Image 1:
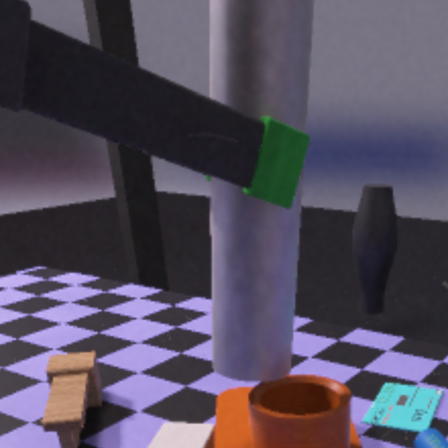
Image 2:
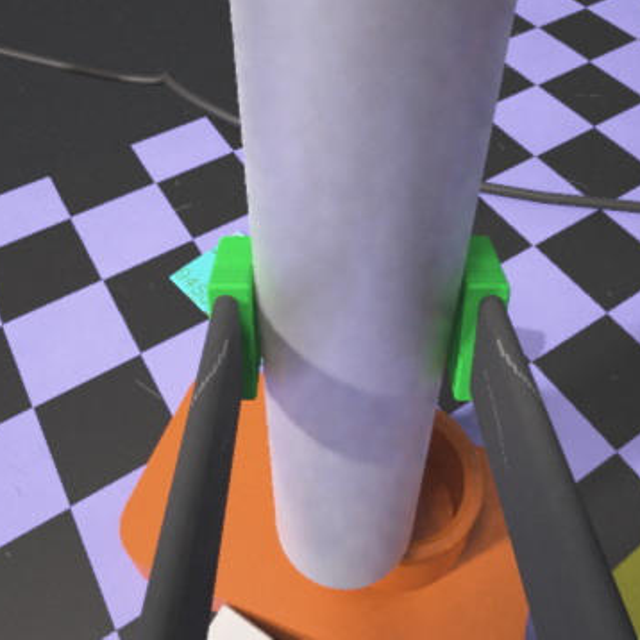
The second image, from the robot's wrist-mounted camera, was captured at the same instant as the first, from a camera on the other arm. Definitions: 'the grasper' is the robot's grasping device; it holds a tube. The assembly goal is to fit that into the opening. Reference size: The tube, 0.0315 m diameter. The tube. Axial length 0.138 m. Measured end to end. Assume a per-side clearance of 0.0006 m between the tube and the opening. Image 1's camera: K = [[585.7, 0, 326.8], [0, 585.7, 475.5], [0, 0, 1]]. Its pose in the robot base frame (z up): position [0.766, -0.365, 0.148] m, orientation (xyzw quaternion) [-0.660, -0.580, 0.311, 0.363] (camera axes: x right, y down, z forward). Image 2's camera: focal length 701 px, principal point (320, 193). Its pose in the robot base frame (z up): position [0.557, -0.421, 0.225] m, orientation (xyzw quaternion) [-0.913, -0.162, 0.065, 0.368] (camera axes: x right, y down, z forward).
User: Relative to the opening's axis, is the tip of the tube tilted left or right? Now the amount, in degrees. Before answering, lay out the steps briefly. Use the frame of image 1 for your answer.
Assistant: Tip at (252, 367)
50 mm back along its center line: (255, 235)
If it were straight, that would be at (243, 235)
The difference has a component of 11.6 px right
At about 2.8 px/mm, that's 11.6 / 2.8 = 4.1 mm
Its tail end leans asin(4.1 / 50) = 5° that way, so its tip points left
Final answer: left, 5 degrees

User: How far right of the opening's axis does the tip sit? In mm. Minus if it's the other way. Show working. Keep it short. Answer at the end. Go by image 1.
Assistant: Tip at (252, 367), opening at (300, 394)
Gap along the axis ≈ 8.5 mm
Pushed straight in, it lands at (253, 386)
Its miss has a component of 46.6 px left
Scale that way ≈ 2.46 px/mm
Offset = 46.6 / 2.46 = 18.9 mm
Final answer: -18.9

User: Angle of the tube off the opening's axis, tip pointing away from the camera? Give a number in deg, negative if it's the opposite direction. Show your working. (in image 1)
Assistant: If it were straight, the tube would be seen about 68° from end-on
It's seen about 69° from end-on
Its tail end leans 69 - 68 = 1° away from the camera, so its tip points toward the camera
Final answer: -1

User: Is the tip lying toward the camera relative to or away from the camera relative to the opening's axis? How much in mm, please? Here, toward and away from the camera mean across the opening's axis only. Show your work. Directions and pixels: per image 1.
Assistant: Image 1: tip at (252, 367), opening at (300, 394)
Image 2: tip at (344, 516), opening at (401, 470)
Let g be the gap along the axis, d the offset away from image 1's camera, and s the offset to the right in image 1
s ≈ -18.9 mm
In image 1 it looks 11.0 mm out along the axis: 0.91 g + 0.42 d + 0.02 s = 11.0
In image 2 it looks -10.8 mm across the axis (right is positive): -0.99 d + 0.12 s = -10.8
Solving: g = 8.5 mm, d = 8.6 mm
Final answer: away, 8.6 mm
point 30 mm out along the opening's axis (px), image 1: (299, 320)
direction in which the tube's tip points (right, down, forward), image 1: [-0.09, 0.86, 0.51]
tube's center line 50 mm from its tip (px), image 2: (350, 394)
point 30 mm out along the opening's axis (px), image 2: (412, 416)
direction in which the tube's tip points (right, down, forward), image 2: [0.00, 0.75, 0.66]
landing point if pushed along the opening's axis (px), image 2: (343, 529)

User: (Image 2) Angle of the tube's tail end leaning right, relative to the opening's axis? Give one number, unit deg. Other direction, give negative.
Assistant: -1
